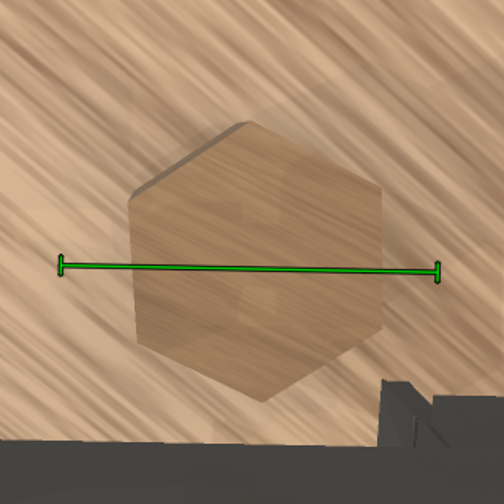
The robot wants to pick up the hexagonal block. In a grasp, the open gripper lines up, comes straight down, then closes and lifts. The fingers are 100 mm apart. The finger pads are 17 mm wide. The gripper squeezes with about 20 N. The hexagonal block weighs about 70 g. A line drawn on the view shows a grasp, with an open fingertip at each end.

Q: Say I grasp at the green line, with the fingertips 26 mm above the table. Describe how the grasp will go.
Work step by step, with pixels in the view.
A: Open fingertips: (60, 265) and (437, 272)
Way in: clear.
The fingers overlap it by 8 mm from their tips.
Width at the pads: 63 mm
Once gripped, the pads press on it head-on.
Weight: about 70 g
Center of mass: (248, 254), 2 mm horizontally from the middle of where it's gripped
The pads can hold that.
Answer: It's held firmly, and lifts cleanly.
